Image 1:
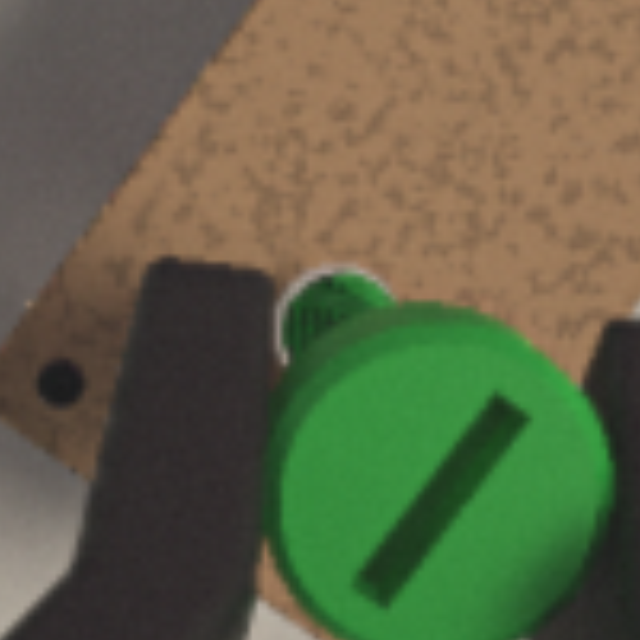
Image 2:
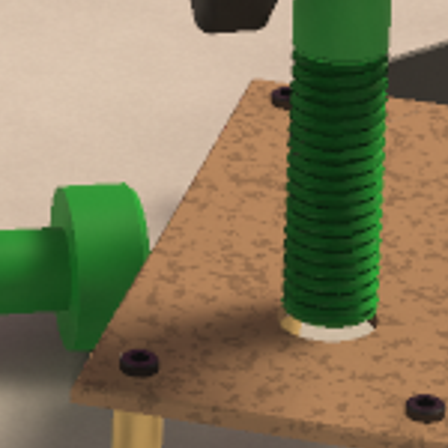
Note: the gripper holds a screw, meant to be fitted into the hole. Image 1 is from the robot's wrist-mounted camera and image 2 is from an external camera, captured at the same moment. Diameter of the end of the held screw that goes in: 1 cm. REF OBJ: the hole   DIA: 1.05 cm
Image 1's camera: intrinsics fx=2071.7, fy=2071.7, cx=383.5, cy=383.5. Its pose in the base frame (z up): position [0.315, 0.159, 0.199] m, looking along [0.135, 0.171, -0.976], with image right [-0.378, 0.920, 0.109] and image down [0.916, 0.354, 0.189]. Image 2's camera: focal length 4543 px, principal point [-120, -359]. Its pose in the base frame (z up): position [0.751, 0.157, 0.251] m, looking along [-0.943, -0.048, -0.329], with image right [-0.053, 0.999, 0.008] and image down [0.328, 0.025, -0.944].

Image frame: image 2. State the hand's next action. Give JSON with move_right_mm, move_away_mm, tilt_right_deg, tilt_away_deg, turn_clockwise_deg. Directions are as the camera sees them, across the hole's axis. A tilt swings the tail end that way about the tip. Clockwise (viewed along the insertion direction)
{"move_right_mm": -0.2, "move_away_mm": 0.0, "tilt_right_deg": 0, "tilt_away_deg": -1, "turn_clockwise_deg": 0}
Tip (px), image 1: [341, 331]
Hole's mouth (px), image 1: [337, 328]
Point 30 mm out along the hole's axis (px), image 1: [376, 401]
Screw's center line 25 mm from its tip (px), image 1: [374, 388]
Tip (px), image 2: [329, 307]
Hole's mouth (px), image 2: [326, 317]
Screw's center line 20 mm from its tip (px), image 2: [337, 127]
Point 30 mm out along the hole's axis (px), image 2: [339, 47]
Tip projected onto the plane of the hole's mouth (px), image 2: [329, 317]
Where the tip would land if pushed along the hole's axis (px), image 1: [340, 329]
